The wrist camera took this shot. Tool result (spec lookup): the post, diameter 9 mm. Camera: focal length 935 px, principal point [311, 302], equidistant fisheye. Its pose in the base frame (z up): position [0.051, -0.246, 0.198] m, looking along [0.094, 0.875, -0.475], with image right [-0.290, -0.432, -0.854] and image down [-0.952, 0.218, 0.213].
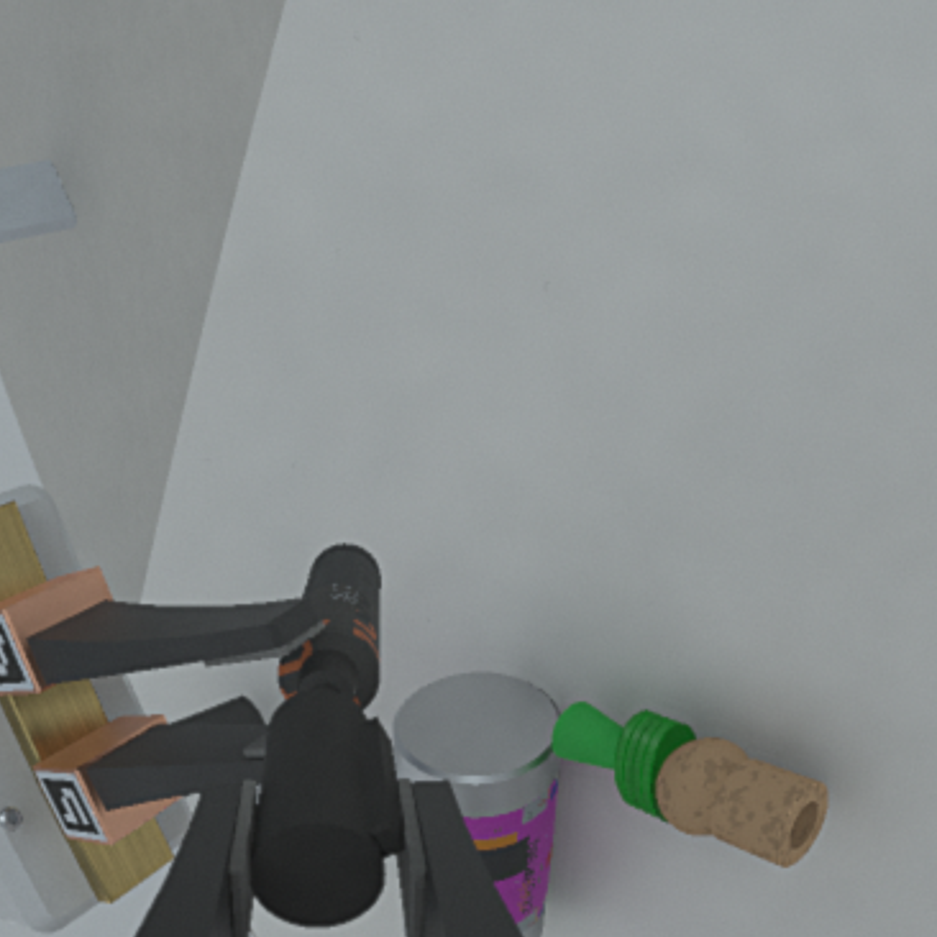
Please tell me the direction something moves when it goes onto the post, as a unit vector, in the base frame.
[0.00, 0.86, -0.52]
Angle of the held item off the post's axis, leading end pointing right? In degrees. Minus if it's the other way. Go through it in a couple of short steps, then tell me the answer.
Leading end at [318, 733]
30 mm back along its center line: [317, 862]
If it were straight, that would be at [299, 843]
The difference has a component of 21.3 px right
At about 10.34 px/mm, that's 21.3 / 10.34 = 2.1 mm
Its back end leans asin(2.1 / 30) = 4° that way, so its leading end points left
Answer: -4
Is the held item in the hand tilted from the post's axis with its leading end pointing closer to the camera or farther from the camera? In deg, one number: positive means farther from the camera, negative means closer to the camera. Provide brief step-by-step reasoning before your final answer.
If it were straight, the held item would be seen about 22° from end-on
It's seen about 26° from end-on
Its back end leans 26 - 22 = 4° farther from the camera, so its leading end points closer to the camera
Answer: -4
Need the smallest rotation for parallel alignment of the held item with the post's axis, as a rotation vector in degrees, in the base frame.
[-2, 3, 4]
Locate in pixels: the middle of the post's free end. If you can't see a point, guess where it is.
[322, 711]
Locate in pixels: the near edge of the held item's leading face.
[326, 688]
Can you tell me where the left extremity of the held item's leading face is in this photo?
[268, 726]
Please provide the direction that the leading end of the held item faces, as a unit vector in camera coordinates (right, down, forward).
[0.01, 0.00, 1.00]
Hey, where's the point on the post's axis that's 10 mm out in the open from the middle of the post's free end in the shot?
[318, 738]
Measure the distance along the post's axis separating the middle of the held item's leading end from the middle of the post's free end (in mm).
8.3
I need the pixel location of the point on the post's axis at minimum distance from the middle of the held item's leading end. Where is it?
[318, 733]
